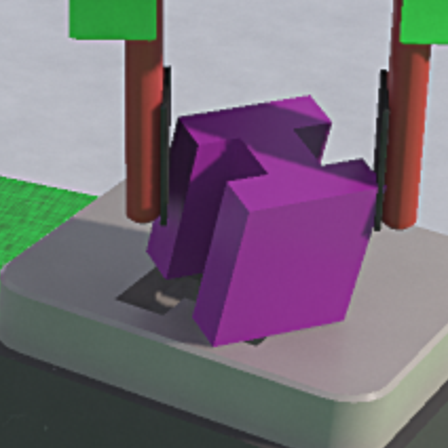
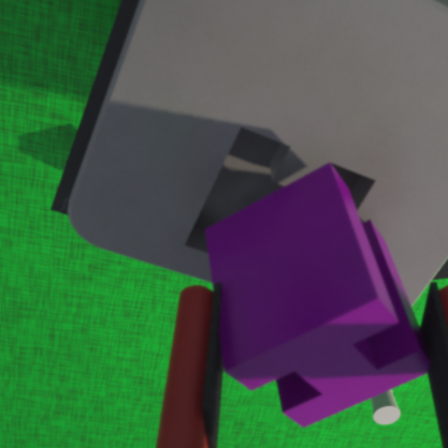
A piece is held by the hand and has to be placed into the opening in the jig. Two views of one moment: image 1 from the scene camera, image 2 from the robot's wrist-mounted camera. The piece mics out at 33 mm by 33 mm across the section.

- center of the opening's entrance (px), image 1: (221,291)
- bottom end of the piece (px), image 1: (244,285)
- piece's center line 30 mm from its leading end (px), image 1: (272,181)
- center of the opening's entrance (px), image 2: (278,213)
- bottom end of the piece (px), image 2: (299,235)
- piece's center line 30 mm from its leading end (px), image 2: (327,337)
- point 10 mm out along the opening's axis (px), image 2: (281,236)
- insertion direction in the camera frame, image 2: [-0.09, -0.55, 0.83]
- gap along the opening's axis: 4.2 mm
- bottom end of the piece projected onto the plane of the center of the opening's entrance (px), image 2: (297,225)
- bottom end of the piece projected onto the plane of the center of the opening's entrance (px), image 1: (242,302)
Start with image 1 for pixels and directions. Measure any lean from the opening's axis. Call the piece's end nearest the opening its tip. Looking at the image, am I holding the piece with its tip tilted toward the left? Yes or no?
Yes
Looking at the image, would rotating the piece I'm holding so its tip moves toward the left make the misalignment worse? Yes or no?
Yes
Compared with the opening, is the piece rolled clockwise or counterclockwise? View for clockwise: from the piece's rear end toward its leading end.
clockwise
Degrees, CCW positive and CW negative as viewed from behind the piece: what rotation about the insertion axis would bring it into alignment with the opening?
33.6°
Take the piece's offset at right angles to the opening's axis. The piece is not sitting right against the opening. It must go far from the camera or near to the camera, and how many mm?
Far from the camera, by 3.7 mm.
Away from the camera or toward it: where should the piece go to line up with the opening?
Away from it
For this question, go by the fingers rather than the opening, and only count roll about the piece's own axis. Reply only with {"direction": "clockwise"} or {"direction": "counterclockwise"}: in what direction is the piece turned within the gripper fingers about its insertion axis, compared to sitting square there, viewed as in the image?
{"direction": "counterclockwise"}
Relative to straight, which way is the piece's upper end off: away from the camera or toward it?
Its upper end is off toward the camera.
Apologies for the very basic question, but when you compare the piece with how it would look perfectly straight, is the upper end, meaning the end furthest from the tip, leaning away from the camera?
No
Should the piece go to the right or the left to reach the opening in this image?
The left
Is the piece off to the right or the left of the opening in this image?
The right
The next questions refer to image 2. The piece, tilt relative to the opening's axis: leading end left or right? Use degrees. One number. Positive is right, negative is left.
-4.3
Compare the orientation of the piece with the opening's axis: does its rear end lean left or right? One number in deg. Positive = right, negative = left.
+4.3
